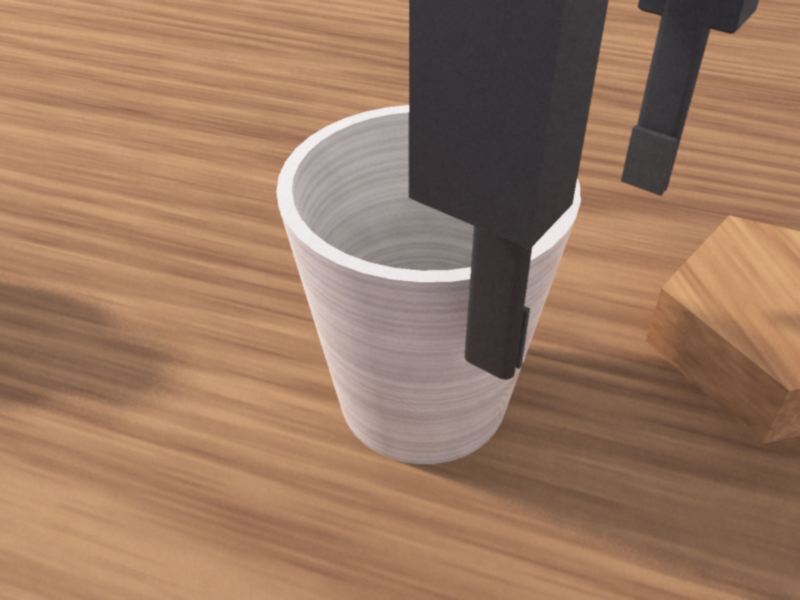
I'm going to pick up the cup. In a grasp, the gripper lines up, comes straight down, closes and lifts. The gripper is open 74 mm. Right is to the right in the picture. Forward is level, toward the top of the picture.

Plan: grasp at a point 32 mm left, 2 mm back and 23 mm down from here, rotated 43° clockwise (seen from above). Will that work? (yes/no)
yes
